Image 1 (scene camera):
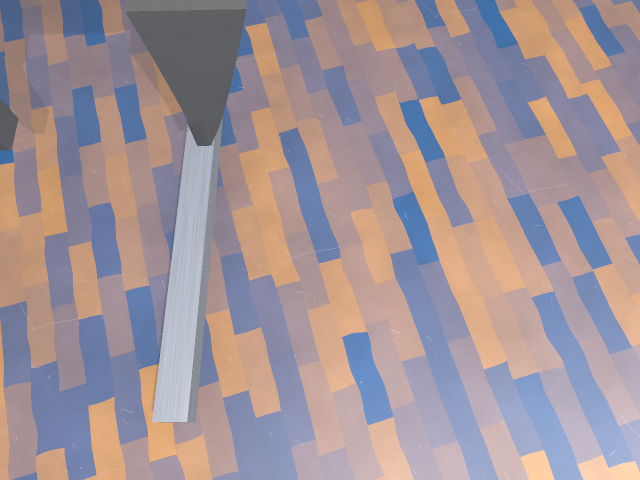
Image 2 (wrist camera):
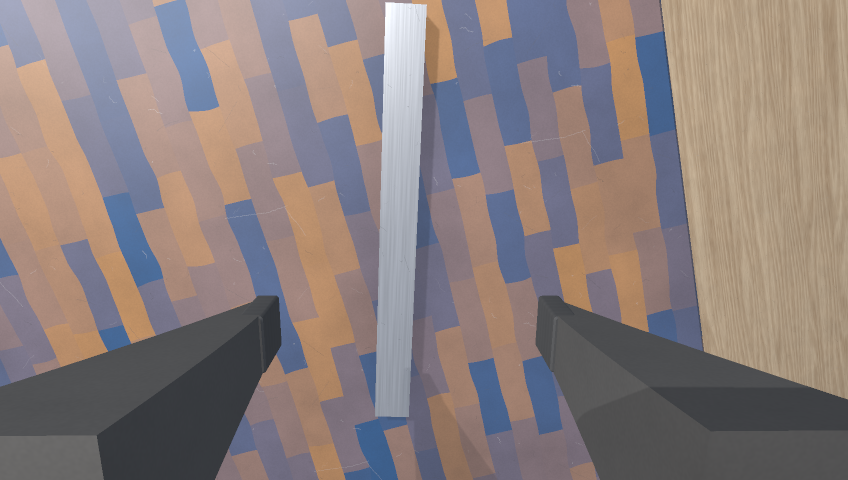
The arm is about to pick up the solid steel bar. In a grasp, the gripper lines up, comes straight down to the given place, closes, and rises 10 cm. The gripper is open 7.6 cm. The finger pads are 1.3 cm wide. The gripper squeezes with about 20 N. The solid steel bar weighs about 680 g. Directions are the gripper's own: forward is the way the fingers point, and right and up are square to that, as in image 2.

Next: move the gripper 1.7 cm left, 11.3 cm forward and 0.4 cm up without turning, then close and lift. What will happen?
The fingers miss it, and close on air.

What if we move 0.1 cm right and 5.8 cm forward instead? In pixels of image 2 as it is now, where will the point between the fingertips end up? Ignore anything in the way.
(411, 266)

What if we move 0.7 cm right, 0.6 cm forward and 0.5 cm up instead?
(432, 298)

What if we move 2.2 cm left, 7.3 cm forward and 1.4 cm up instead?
(358, 224)

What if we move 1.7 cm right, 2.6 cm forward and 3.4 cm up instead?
(462, 194)
